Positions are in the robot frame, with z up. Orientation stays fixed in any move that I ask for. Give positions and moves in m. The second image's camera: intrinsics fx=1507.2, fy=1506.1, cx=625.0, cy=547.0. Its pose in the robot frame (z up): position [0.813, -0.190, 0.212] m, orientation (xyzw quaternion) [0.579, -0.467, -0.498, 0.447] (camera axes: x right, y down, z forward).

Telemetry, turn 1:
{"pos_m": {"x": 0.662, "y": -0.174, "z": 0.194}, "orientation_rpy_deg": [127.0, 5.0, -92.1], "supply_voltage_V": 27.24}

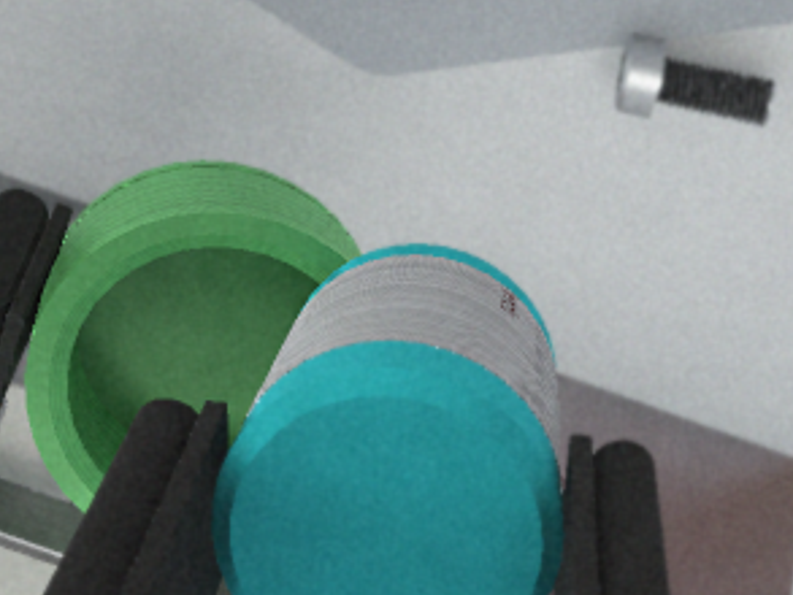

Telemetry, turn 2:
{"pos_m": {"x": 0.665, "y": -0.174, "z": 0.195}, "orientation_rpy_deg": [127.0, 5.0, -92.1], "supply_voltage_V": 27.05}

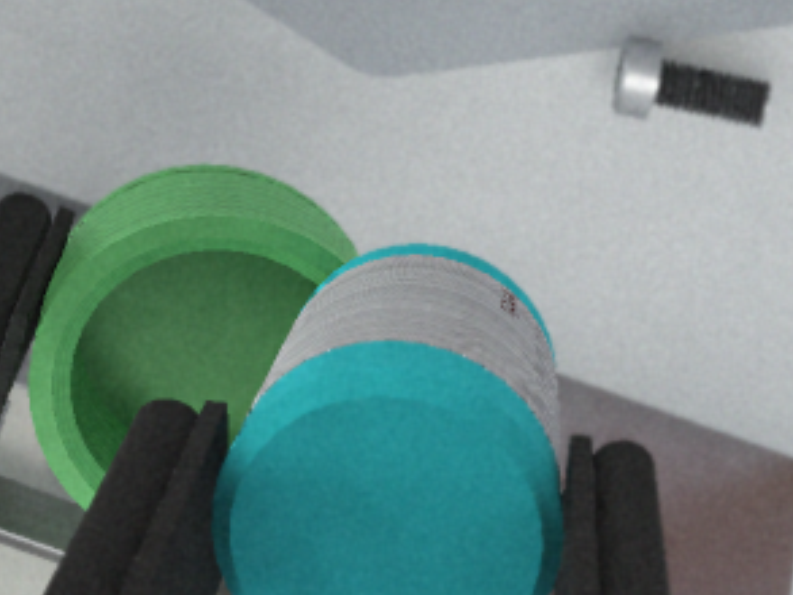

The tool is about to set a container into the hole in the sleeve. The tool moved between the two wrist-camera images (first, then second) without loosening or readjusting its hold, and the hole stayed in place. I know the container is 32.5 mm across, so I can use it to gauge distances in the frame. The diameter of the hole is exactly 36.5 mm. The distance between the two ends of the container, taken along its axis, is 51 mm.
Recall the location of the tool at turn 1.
{"x": 0.662, "y": -0.174, "z": 0.194}
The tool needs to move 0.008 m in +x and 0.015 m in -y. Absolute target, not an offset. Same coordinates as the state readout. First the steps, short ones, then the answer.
Now at {"x": 0.665, "y": -0.174, "z": 0.195}
Move by {"x": 0.008, "y": -0.015, "z": 0.000}
x: 0.665 + 0.008 = 0.673
y: -0.174 - 0.015 = -0.189
z: 0.195 + 0.000 = 0.195
Answer: {"x": 0.673, "y": -0.189, "z": 0.195}
